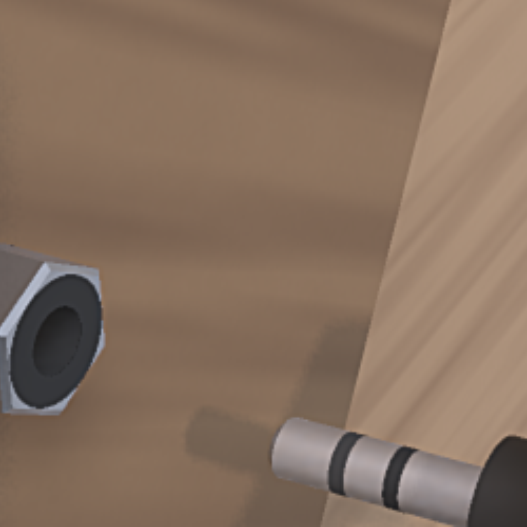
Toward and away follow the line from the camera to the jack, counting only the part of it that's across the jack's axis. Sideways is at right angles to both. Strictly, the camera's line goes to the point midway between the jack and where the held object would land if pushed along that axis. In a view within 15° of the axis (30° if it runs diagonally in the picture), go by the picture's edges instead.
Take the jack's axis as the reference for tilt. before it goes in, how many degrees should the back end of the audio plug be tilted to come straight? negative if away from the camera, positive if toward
+6°

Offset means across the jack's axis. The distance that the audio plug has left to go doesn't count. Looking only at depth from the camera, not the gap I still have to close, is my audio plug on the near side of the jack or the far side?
It's on the far side.

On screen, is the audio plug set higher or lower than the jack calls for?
lower
